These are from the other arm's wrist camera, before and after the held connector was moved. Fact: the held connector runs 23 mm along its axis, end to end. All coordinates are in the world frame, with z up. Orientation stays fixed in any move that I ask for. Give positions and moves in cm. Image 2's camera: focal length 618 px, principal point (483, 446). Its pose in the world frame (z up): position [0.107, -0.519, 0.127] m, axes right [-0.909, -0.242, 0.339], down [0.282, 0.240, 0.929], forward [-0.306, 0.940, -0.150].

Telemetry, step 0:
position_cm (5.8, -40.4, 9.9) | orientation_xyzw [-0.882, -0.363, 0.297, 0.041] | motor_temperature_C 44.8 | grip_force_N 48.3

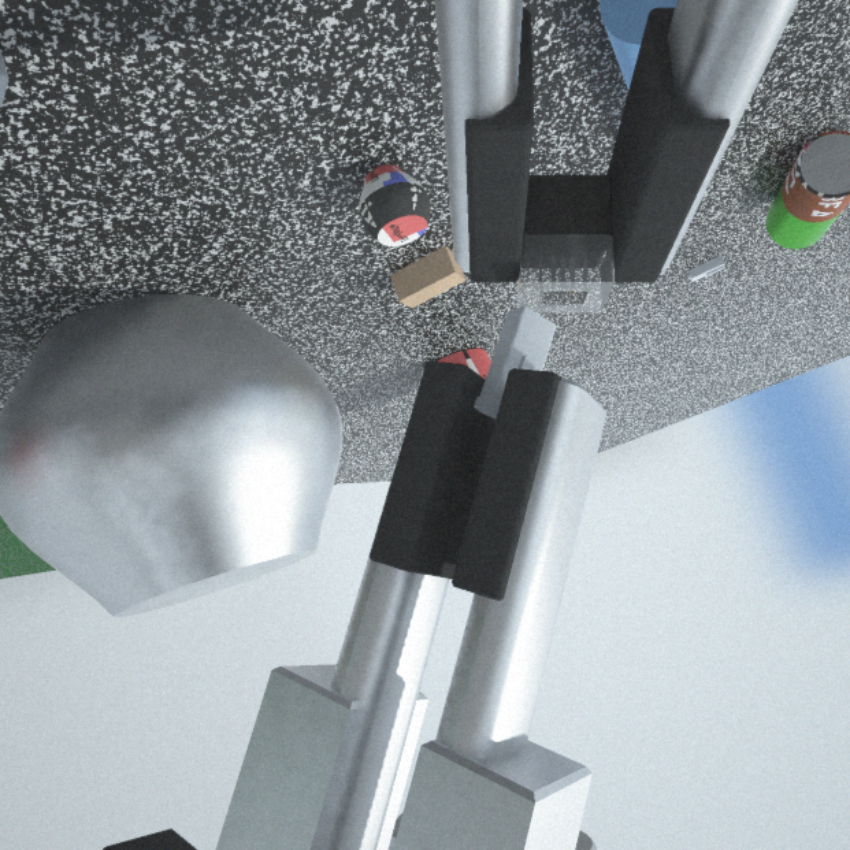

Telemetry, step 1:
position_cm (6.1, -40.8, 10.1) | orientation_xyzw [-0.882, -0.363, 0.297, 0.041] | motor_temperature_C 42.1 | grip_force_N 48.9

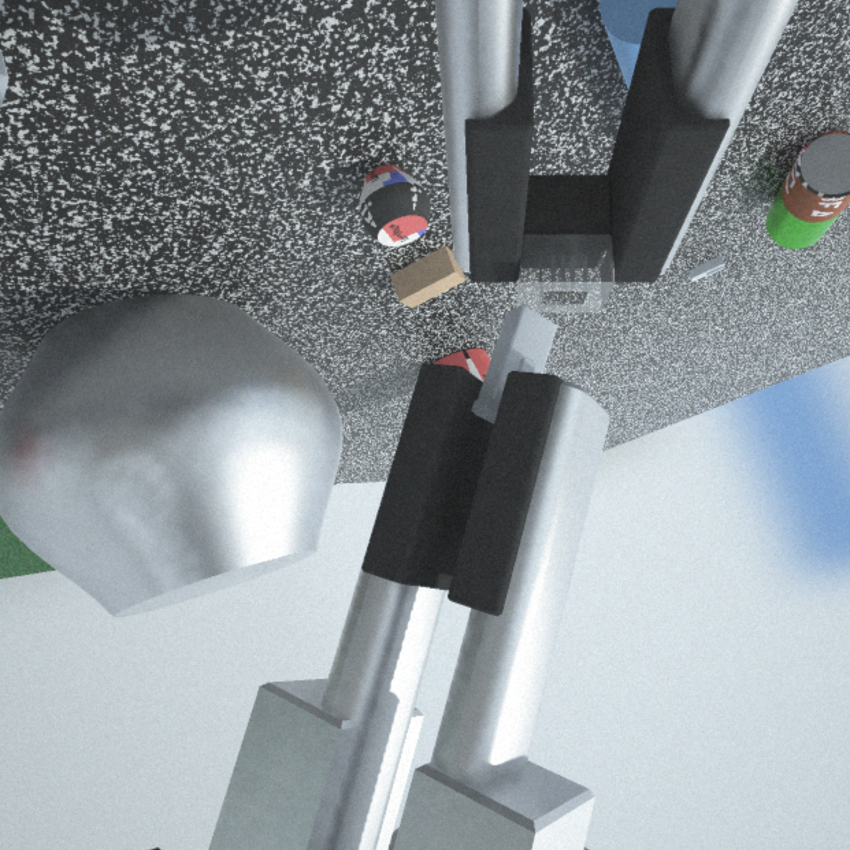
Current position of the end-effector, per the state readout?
(6.1, -40.8, 10.1)
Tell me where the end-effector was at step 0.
(5.8, -40.4, 9.9)
